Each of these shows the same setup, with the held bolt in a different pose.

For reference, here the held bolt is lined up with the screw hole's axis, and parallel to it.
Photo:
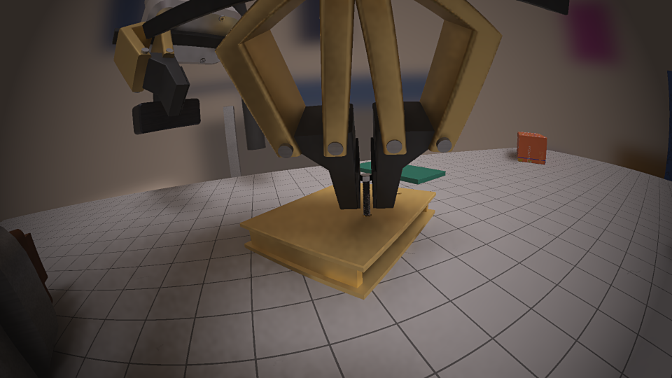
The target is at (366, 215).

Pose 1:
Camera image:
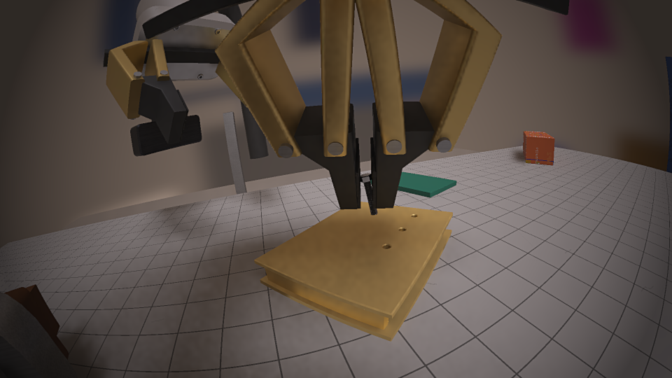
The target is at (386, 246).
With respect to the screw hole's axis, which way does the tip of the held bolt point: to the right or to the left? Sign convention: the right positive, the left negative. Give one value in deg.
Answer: 9
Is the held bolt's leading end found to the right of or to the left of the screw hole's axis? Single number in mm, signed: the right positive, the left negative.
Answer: -4

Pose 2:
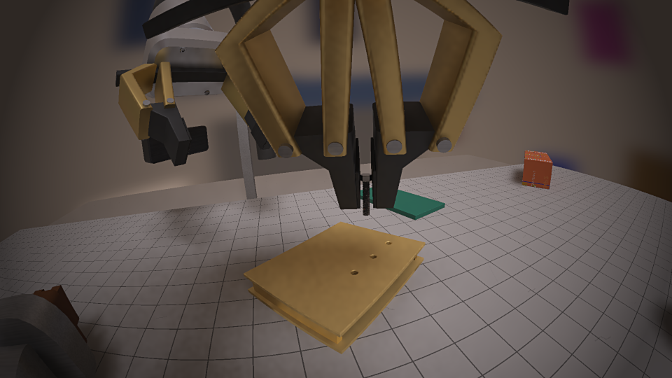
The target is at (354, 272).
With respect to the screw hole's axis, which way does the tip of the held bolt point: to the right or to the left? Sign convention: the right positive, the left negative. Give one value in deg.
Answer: -1
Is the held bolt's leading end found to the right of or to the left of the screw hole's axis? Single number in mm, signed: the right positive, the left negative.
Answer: 6
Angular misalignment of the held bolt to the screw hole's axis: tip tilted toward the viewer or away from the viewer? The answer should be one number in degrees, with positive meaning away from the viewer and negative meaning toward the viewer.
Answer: 0

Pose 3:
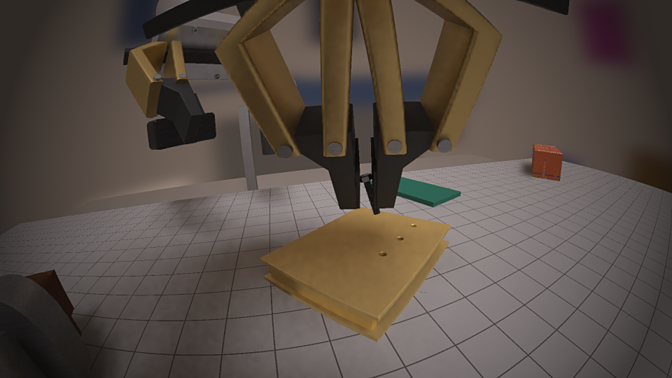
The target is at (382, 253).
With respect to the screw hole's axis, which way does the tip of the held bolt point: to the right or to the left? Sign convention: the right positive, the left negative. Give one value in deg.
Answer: 16
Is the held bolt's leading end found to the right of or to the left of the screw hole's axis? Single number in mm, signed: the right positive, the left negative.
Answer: -3

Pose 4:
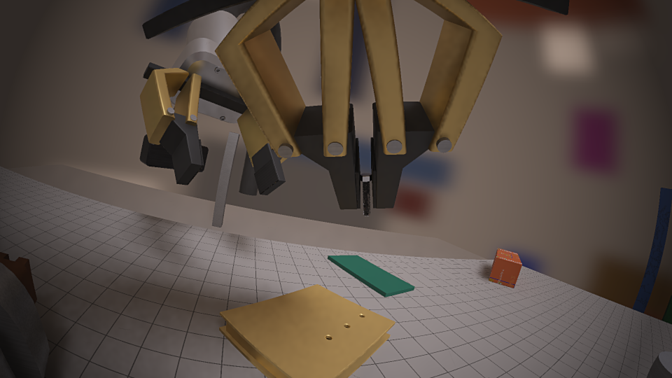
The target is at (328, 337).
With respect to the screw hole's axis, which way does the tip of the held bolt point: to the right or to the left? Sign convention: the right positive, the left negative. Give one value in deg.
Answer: 14
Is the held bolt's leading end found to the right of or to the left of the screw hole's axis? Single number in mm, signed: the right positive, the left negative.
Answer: 2
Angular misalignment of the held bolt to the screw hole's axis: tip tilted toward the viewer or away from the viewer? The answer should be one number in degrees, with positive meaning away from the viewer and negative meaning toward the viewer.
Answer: 16

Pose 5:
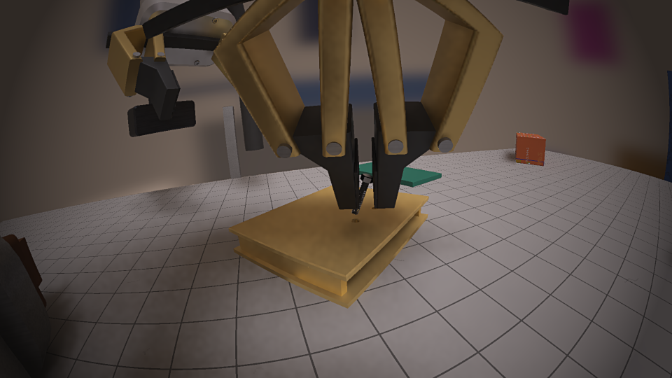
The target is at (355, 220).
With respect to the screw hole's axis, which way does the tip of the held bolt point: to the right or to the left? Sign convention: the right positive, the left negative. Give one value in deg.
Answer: -20
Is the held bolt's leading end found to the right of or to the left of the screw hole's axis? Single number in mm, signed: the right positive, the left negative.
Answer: 0
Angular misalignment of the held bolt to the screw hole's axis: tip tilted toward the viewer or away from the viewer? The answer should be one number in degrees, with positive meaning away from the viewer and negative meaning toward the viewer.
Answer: 3
